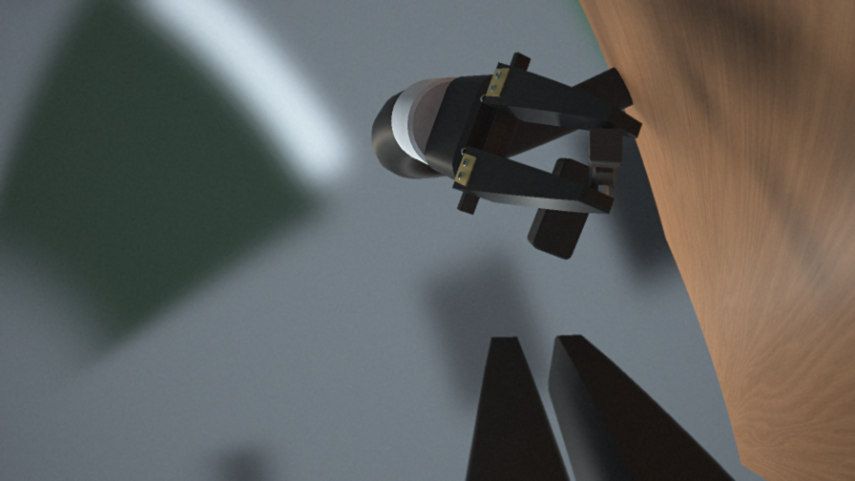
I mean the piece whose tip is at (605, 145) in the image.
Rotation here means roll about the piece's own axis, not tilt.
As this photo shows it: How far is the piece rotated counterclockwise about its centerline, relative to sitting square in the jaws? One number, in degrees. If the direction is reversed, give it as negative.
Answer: 19
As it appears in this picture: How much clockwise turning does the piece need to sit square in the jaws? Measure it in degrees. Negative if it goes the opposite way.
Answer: 19
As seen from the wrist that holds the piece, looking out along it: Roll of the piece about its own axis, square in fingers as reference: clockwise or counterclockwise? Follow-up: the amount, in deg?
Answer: 19° clockwise
